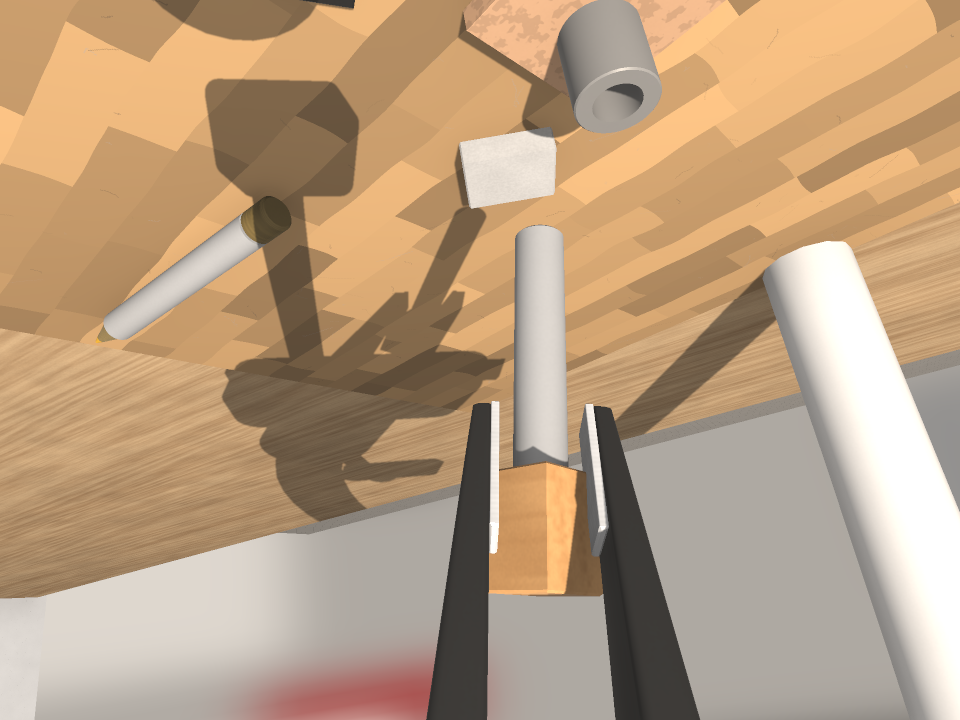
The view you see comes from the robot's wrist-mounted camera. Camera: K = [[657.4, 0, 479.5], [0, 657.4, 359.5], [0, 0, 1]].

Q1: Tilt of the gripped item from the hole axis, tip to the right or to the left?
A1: right
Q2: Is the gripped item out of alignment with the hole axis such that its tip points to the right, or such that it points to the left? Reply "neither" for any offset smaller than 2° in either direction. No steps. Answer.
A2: right
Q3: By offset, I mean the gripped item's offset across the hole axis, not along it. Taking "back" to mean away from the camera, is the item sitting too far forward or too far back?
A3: too far back
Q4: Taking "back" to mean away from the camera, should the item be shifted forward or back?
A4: forward
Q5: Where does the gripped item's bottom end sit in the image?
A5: (539, 236)
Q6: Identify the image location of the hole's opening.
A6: (617, 103)
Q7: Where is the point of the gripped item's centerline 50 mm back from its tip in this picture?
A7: (540, 432)
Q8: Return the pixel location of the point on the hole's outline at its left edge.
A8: (592, 111)
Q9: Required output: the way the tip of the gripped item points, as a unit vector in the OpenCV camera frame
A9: [0.03, -0.93, 0.36]
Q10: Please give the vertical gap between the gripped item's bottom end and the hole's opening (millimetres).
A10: 21.9 mm
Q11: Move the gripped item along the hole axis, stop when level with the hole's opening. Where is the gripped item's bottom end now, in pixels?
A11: (524, 165)
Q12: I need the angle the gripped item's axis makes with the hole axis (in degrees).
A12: 10°
